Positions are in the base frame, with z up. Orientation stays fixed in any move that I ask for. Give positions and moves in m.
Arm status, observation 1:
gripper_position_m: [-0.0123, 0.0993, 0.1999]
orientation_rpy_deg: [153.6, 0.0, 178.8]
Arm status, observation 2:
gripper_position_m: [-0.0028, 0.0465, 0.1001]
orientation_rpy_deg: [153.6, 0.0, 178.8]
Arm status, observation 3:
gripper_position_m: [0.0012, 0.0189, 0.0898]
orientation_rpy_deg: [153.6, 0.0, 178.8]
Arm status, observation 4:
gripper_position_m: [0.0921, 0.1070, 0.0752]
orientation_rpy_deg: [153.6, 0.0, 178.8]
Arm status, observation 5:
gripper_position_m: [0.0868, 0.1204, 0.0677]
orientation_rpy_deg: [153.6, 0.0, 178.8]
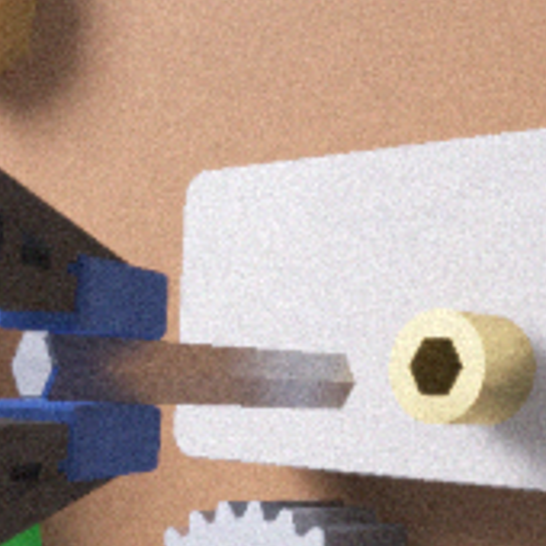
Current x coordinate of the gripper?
0.0868
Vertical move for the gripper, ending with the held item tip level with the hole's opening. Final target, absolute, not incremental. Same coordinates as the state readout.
[0.0868, 0.1204, 0.0594]
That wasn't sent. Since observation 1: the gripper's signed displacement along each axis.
[0.0991, 0.0211, -0.1322]
